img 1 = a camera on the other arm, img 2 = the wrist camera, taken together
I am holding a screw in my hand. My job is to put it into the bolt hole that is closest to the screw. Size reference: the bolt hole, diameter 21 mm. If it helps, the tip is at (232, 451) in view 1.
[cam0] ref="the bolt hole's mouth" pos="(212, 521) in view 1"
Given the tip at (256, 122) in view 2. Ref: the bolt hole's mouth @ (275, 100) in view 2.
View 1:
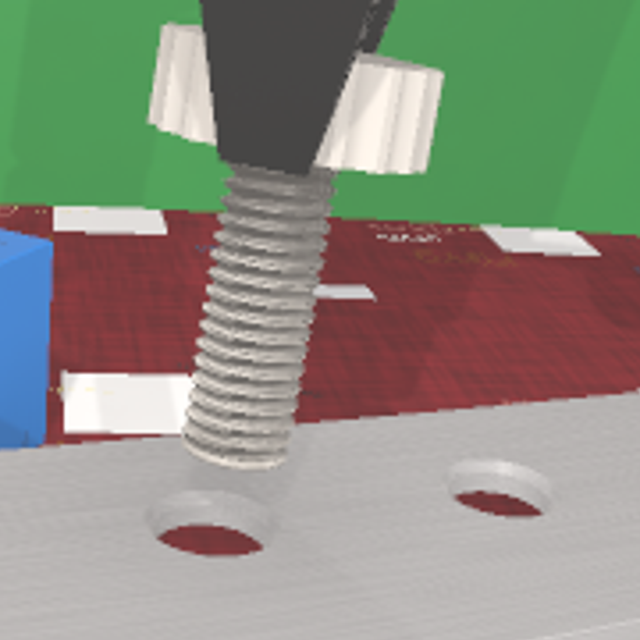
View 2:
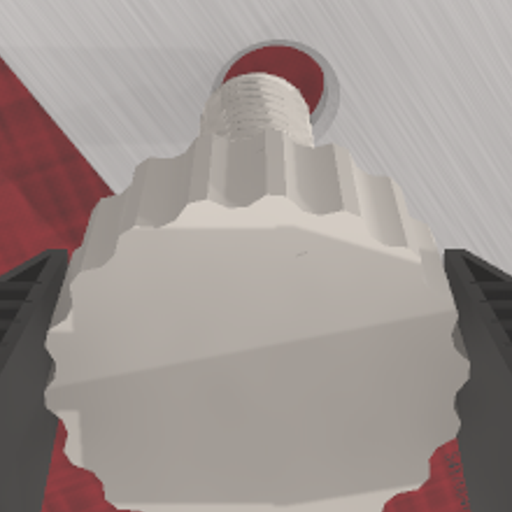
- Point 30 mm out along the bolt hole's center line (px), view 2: (299, 180)
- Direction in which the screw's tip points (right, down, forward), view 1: [-0.14, 0.94, 0.30]
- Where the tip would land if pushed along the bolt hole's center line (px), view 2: (248, 93)
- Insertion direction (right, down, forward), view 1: [-0.05, 0.92, 0.40]
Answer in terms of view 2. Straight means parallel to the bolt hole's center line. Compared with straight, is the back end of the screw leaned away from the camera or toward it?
Toward the camera
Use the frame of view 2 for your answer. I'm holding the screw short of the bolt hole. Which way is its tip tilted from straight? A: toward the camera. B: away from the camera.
B
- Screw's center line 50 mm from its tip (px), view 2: (256, 274)
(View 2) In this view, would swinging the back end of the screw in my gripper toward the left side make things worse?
Yes
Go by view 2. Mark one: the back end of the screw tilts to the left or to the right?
left
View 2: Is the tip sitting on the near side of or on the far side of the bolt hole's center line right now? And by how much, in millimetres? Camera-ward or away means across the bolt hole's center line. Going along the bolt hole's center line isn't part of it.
Near side, 3.0 mm
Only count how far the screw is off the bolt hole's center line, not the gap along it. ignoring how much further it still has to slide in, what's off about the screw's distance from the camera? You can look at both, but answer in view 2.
it's too close
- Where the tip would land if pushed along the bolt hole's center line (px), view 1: (227, 510)
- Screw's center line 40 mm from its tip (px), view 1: (271, 235)
